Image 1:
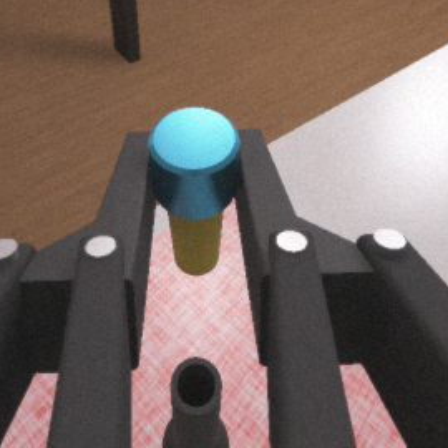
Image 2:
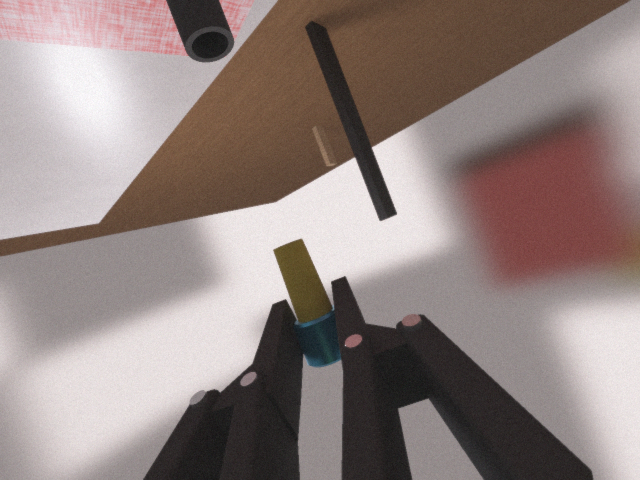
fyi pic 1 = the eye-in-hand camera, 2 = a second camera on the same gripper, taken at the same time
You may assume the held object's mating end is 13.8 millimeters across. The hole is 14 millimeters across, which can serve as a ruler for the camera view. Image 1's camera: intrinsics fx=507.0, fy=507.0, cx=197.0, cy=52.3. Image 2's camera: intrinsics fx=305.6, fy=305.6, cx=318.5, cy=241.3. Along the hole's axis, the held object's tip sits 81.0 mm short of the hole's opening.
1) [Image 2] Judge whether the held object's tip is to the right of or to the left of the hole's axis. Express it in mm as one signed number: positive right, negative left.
0

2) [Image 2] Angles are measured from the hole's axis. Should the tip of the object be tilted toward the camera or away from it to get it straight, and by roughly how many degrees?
Toward the camera, 2.1°
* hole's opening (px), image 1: (196, 384)
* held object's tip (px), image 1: (196, 254)
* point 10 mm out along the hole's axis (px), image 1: (196, 372)
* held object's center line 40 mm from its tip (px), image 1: (194, 153)
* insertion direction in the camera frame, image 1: [0.00, 0.81, 0.58]
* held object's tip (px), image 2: (287, 244)
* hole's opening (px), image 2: (210, 45)
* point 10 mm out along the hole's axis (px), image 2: (220, 70)
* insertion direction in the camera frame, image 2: [-0.36, -0.93, -0.01]
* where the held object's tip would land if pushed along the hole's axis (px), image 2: (210, 45)
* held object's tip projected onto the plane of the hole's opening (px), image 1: (195, 384)

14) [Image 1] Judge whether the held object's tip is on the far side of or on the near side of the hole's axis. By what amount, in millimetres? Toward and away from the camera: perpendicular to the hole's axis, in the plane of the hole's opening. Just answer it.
0 mm
